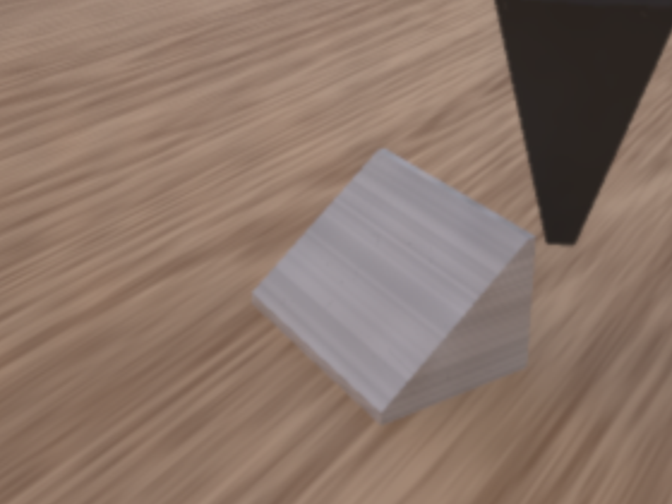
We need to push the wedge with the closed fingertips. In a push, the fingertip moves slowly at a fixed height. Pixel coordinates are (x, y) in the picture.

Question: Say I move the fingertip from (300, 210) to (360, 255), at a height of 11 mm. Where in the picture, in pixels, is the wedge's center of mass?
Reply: (402, 285)

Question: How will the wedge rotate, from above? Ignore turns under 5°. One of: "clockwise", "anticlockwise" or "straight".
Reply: straight
